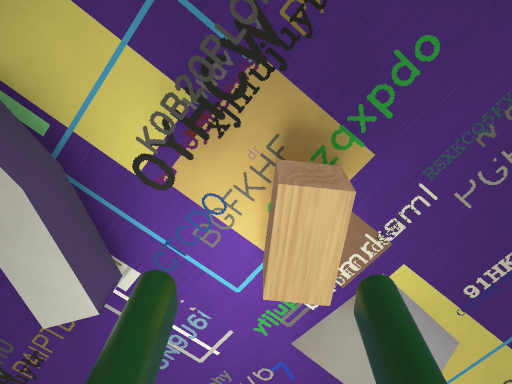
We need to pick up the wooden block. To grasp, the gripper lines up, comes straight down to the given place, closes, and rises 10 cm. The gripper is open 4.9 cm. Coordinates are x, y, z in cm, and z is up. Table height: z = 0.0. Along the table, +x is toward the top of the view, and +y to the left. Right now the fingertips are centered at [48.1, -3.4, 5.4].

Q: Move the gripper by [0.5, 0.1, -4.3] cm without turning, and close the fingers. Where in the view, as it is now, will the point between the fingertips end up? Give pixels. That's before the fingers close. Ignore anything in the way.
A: [263, 210]

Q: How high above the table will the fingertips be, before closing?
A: 1.1 cm

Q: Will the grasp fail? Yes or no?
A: Yes
